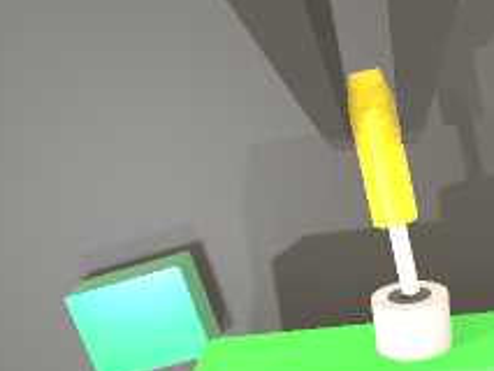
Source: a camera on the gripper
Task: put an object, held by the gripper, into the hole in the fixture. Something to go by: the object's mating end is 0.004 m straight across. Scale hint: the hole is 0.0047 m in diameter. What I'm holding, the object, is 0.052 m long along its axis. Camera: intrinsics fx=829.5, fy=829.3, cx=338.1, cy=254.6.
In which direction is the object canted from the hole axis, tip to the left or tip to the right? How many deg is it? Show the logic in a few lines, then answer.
Tip at [411, 294]
50 mm back along its center line: [365, 79]
If it were straight, that would be at [389, 76]
The difference has a component of 24.0 px to the left
At about 4.68 px/mm, that's 24.0 / 4.68 = 5.1 mm
Its tail end leans asin(5.1 / 50) = 6° that way, so its tip points to the right
Answer: Right, 6°

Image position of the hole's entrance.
[409, 295]

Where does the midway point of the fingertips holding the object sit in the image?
[375, 126]

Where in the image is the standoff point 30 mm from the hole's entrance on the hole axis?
[396, 169]

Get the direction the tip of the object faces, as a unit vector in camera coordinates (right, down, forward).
[0.22, 0.94, 0.27]
